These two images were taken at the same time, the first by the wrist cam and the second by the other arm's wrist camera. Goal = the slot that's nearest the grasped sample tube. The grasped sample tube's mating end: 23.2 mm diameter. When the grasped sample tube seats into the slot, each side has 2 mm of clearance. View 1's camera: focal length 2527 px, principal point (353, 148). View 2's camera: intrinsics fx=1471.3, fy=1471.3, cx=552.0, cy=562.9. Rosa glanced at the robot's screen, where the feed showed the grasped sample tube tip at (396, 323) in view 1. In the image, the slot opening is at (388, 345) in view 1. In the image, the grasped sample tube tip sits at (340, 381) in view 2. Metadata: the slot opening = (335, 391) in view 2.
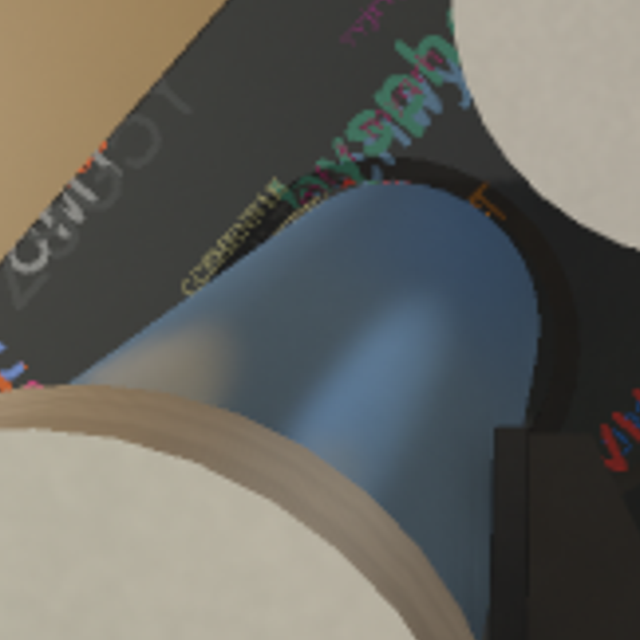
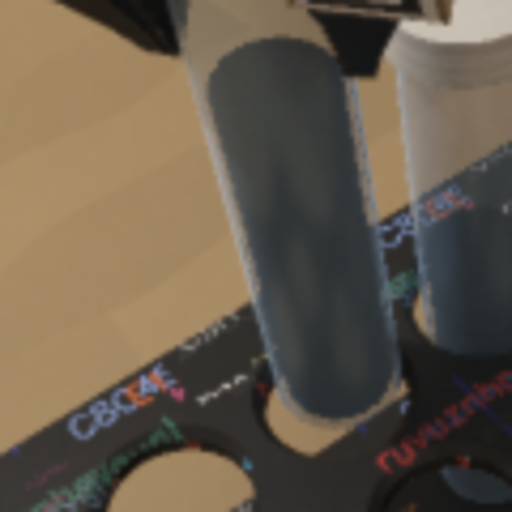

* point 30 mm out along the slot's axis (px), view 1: (352, 394)
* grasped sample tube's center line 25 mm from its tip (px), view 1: (367, 368)
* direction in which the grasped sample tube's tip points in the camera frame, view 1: [0.10, -0.06, 0.99]
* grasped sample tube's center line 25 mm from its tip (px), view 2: (321, 296)
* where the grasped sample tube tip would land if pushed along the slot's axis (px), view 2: (340, 383)
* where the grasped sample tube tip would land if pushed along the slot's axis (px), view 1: (397, 322)
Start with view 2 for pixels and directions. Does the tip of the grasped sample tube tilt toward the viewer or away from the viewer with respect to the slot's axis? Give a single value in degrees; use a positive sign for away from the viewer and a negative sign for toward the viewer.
1
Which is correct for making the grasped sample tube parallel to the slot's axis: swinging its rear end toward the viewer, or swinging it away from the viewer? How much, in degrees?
1° away
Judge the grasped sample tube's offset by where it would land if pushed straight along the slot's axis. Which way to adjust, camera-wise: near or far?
Near.
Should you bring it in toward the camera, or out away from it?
In toward the camera
